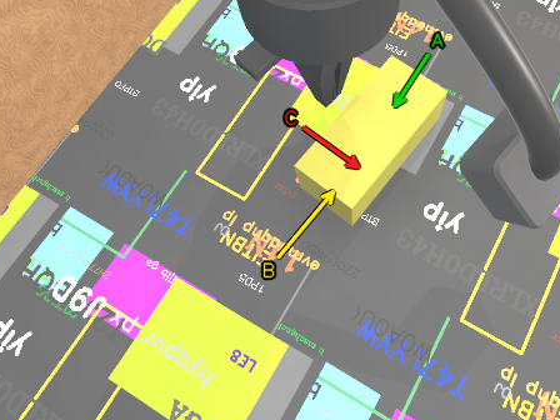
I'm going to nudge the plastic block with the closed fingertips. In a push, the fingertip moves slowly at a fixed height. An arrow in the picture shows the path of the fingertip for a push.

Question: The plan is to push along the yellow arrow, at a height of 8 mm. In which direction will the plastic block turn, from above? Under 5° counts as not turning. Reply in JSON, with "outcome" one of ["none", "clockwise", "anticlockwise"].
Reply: {"outcome": "none"}
